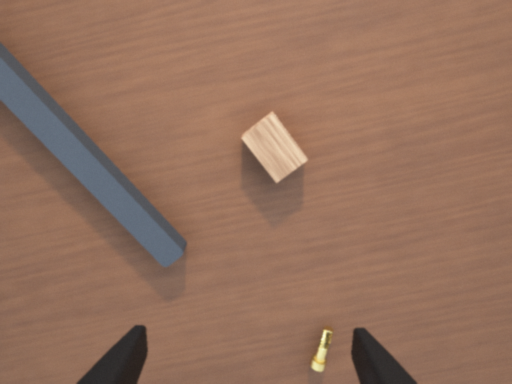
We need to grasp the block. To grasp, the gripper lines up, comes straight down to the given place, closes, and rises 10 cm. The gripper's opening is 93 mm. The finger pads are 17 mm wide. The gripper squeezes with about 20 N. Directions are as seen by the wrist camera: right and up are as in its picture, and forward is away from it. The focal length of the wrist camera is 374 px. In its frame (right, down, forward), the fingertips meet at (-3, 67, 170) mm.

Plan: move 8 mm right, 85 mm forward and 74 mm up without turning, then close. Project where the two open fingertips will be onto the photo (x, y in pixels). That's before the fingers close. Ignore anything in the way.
(194, 180) and (331, 182)

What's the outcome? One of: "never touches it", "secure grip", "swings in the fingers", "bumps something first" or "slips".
slips

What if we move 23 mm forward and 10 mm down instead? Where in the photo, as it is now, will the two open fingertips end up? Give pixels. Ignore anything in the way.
(160, 340) and (340, 342)

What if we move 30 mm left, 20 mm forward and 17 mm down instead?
(99, 357) and (283, 358)

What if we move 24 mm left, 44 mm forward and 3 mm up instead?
(126, 303) and (290, 305)

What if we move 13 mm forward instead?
(155, 328) and (345, 330)

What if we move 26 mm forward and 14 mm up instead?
(161, 293) and (339, 295)

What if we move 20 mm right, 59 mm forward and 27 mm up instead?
(208, 257) and (360, 259)
